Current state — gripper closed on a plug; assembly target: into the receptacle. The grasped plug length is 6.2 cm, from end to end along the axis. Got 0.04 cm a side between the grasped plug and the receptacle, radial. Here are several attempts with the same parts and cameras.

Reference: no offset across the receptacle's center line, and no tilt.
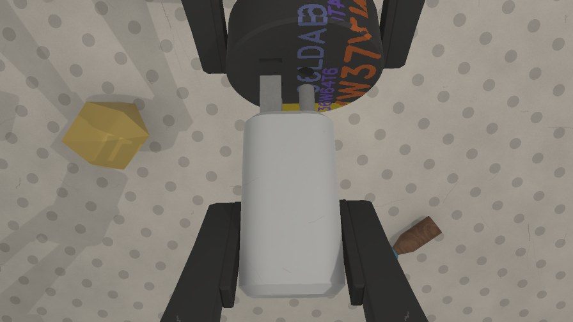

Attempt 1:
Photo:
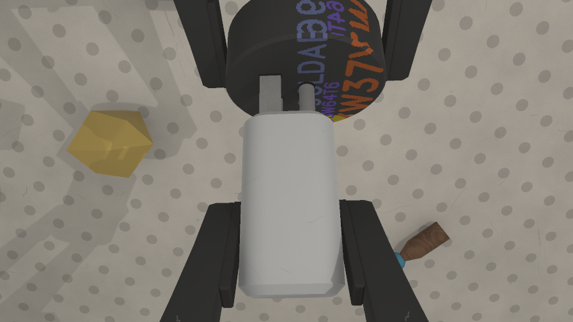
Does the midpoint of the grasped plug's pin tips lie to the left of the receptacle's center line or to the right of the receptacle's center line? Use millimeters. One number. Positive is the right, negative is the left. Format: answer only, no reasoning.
0.0

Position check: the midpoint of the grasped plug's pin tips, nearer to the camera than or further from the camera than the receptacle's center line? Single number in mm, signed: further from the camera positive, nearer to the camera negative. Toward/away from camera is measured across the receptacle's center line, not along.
0.0

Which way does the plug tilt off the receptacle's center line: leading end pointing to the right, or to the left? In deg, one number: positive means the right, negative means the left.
0

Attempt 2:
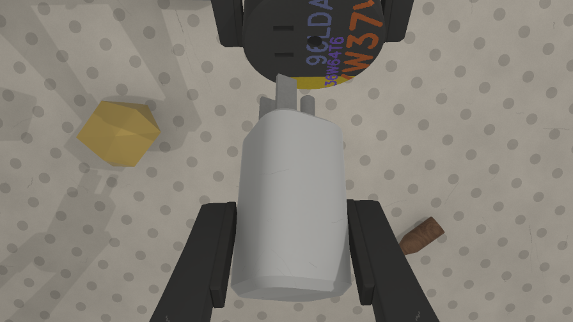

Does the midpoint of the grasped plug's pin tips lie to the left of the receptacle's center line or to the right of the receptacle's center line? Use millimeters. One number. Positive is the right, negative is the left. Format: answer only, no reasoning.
-2.7

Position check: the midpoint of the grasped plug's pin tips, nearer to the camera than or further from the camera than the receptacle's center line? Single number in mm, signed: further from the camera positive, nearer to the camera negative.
-0.8

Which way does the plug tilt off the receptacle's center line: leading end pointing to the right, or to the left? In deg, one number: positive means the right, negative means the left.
2

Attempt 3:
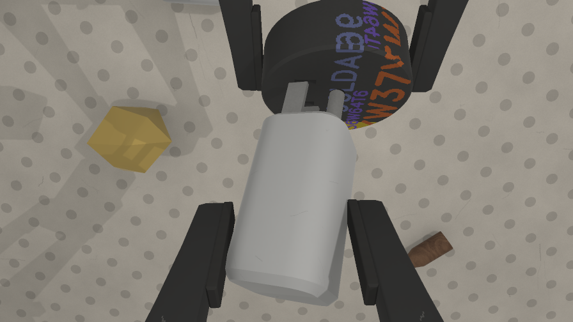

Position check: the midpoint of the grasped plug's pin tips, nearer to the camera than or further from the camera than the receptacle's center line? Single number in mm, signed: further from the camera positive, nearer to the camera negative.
-4.8

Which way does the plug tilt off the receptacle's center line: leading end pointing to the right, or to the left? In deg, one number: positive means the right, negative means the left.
9
